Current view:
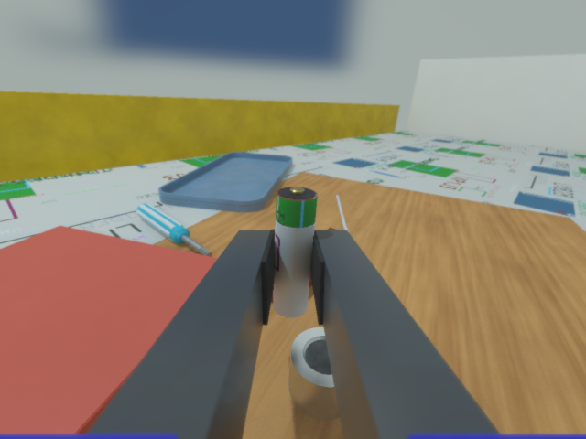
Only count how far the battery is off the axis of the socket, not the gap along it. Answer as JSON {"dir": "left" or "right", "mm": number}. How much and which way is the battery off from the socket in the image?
{"dir": "left", "mm": 16.3}
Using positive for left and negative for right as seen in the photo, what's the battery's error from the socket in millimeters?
+16.3 mm
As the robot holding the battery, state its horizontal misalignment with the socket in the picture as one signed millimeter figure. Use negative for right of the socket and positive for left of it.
+16.3 mm
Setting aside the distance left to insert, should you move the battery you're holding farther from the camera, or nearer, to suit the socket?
Nearer
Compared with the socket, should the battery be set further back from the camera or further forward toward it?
Further forward
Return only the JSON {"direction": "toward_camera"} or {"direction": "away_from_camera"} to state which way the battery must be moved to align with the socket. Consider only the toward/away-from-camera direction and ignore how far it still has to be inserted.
{"direction": "toward_camera"}
